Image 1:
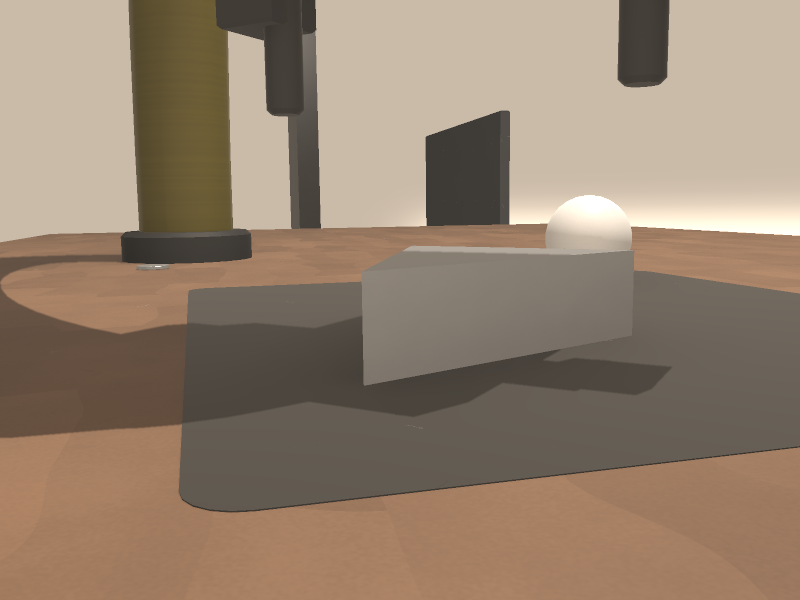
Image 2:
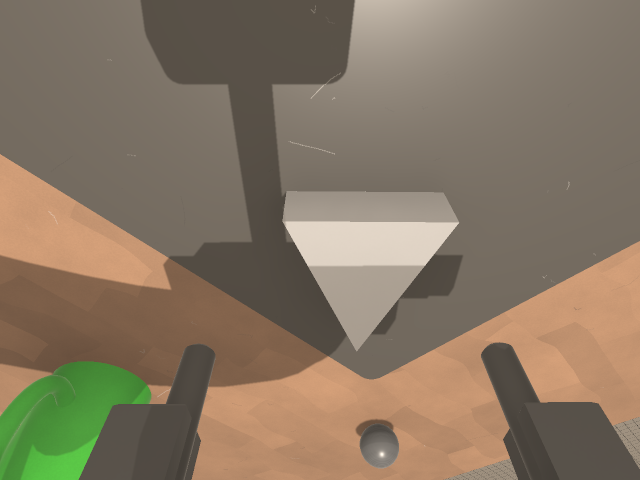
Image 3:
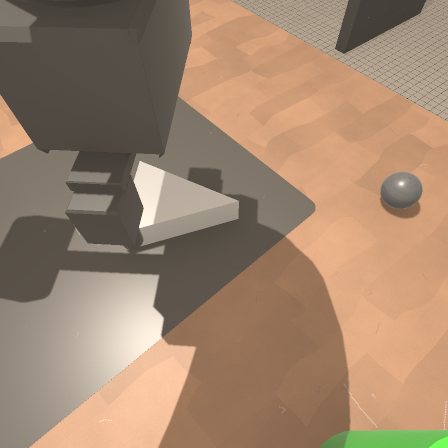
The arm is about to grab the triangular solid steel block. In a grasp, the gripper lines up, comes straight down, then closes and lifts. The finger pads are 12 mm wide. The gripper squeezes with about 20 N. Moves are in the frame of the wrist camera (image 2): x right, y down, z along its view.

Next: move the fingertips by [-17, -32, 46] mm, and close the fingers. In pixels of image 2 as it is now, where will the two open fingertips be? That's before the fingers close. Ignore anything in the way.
[207, 255] and [404, 255]

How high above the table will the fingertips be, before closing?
9 mm

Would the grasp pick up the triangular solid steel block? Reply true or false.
false
